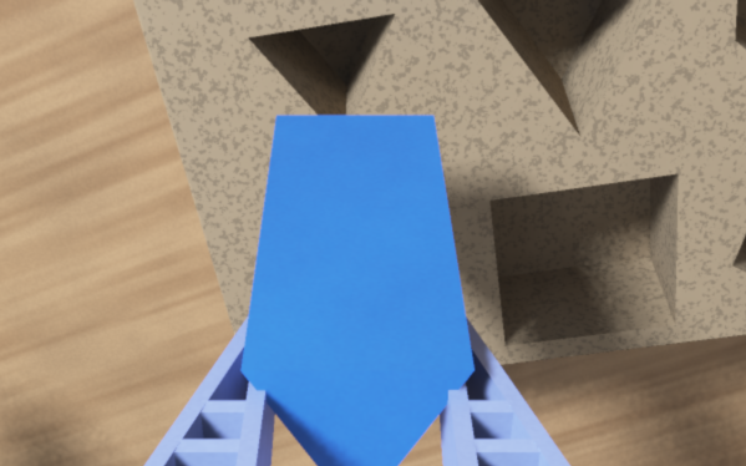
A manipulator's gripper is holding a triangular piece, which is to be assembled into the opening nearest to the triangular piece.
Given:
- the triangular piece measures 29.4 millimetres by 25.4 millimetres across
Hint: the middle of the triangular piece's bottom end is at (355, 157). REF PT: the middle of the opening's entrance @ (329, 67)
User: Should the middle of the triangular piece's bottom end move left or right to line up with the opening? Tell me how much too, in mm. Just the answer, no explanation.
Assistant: left, 6.4 mm
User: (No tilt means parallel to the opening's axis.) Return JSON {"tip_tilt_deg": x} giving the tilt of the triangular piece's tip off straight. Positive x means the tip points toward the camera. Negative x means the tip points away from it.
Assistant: {"tip_tilt_deg": -2}
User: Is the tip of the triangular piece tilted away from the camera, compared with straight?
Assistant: Yes
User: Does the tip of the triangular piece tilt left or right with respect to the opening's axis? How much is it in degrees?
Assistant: left, 1°
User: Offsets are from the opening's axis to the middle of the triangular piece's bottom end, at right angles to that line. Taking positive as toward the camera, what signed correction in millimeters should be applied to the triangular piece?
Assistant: +6.9 mm
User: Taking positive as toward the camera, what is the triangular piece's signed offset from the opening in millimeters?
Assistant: -6.9 mm
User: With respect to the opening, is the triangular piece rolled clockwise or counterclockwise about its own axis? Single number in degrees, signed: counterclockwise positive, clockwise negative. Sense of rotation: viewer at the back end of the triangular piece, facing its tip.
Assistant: -10
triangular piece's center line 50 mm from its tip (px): (356, 298)
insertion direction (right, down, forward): [0.02, -0.62, 0.78]
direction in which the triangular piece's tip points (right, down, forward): [-0.01, -0.60, 0.80]
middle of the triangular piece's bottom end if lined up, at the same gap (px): (323, 121)
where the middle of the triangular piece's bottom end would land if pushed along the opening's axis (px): (357, 100)
